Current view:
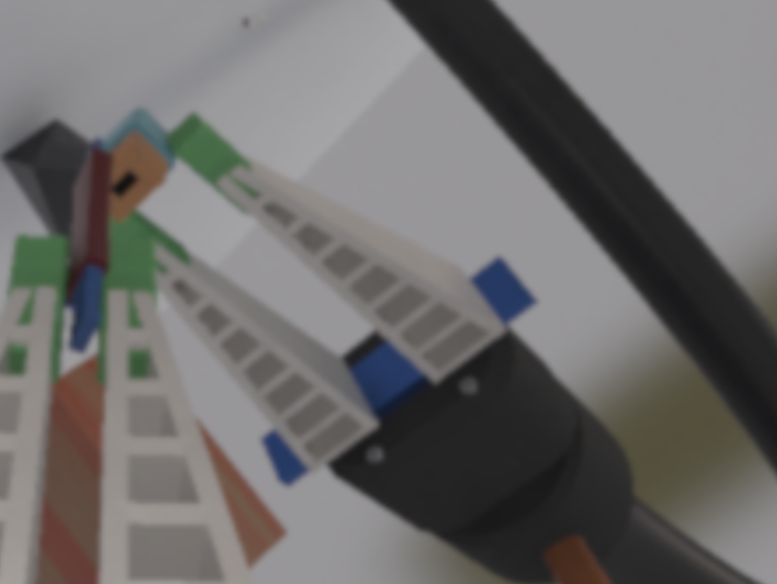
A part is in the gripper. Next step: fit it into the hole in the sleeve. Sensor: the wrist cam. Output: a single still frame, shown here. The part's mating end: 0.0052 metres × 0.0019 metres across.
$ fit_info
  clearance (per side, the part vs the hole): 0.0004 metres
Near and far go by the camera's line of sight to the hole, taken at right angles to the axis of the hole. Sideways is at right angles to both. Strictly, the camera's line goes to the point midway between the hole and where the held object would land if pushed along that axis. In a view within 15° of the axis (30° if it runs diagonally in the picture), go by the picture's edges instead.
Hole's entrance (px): (124, 184)
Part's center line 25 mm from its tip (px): (91, 214)
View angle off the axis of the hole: 18°
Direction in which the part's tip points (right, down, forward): [-0.03, -0.61, 0.79]
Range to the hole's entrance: 22.4 cm
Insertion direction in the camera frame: [0.05, -0.36, 0.93]
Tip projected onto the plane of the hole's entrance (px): (100, 130)
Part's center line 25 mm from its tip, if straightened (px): (78, 177)
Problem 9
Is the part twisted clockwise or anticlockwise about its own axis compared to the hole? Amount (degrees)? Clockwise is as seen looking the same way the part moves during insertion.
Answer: Can't tell exactly from this view: somewhere between 10° clockwise and 26° anticlockwise. I'd look again from closer, or from another side.
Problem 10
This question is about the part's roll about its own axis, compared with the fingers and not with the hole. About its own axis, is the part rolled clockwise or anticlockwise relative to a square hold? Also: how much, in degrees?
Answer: Hard to tell from this view: probably between 39° clockwise and 3° clockwise. A closer look or another angle would help.
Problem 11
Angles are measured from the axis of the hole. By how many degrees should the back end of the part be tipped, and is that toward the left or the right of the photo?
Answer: 10°, toward the left.
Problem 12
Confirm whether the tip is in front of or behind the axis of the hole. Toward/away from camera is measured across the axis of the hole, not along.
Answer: In front
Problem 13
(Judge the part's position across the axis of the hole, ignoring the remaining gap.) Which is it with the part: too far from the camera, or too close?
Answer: Too close to the camera, 9.3 mm.
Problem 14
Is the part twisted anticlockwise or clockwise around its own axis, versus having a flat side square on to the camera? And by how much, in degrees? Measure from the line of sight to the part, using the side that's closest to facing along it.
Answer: Hard to tell from this view: somewhere between 41° clockwise and 5° clockwise. I'd look again from closer, or from another side.
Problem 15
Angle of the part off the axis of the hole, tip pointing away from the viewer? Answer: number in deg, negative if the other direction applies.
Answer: -14
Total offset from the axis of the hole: 12.8 mm
